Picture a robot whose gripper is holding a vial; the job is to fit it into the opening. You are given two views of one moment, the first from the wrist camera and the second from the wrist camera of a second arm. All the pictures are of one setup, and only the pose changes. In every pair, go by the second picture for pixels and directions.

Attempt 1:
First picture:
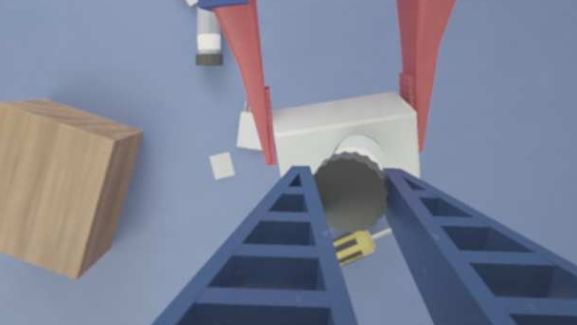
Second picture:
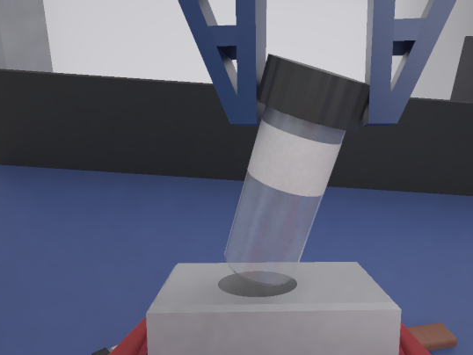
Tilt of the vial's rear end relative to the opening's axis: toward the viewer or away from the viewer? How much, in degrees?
toward, 13°
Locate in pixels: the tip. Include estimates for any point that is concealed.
[258, 266]
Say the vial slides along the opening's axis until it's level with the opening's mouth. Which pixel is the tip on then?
[258, 286]
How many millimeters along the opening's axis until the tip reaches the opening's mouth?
4.7 mm

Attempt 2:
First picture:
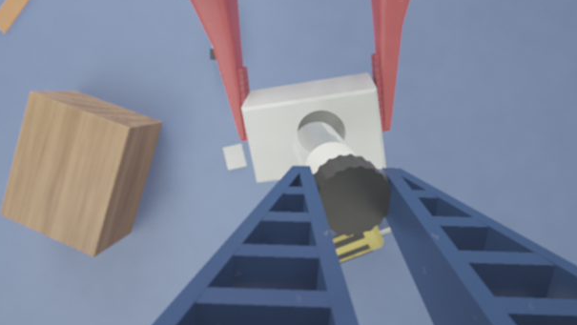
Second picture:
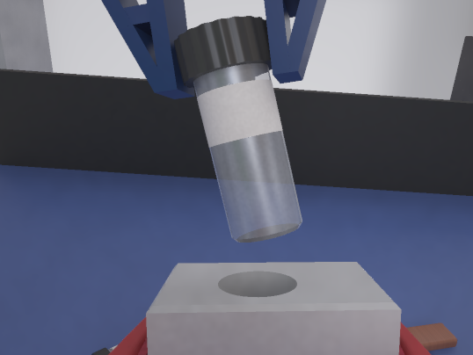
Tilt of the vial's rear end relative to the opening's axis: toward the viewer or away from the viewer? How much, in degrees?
away, 1°
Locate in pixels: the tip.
[267, 232]
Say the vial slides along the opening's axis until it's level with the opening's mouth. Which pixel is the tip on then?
[267, 284]
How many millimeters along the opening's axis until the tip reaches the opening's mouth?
12.0 mm

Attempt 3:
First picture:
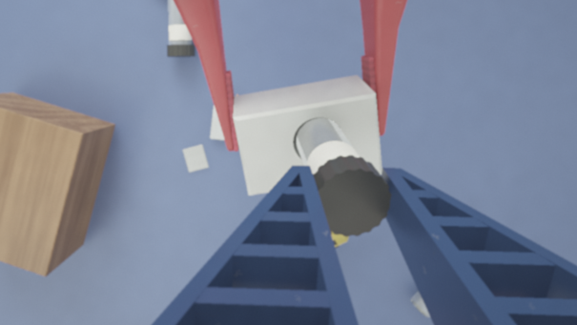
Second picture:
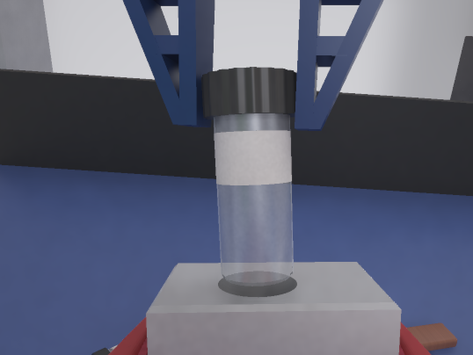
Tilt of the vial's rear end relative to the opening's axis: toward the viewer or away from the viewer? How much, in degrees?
away, 1°
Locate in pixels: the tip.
[257, 275]
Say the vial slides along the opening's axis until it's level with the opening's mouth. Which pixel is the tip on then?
[257, 286]
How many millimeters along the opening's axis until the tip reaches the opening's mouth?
2.4 mm
